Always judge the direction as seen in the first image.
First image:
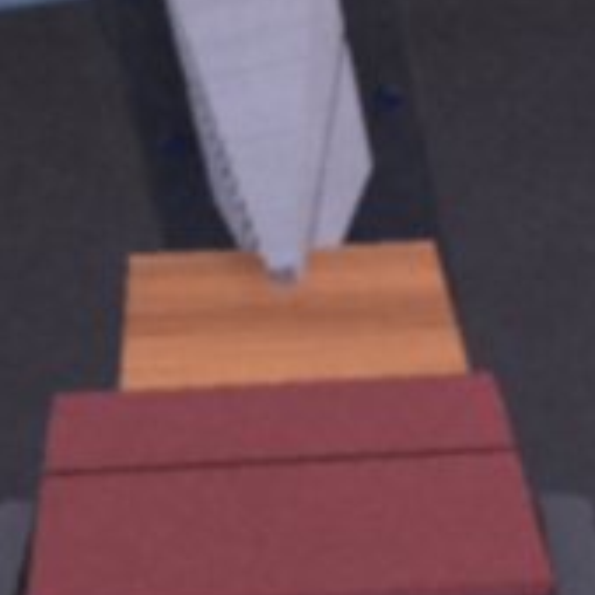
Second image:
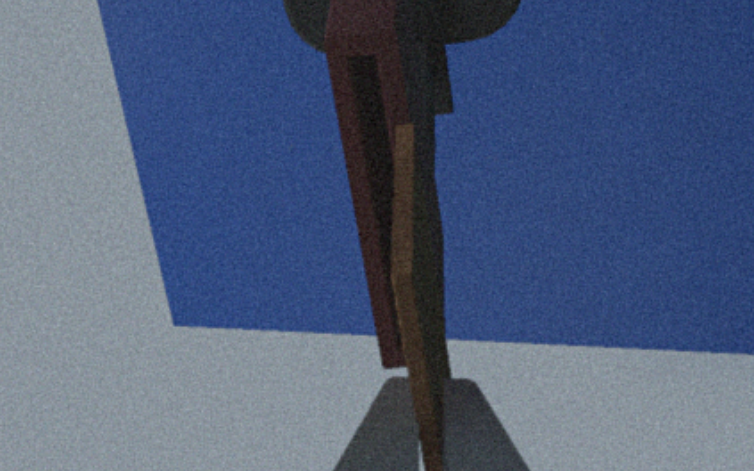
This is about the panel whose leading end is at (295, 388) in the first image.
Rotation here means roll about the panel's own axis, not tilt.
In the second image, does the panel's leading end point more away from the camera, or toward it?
away
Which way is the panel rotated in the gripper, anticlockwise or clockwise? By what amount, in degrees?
10 degrees clockwise
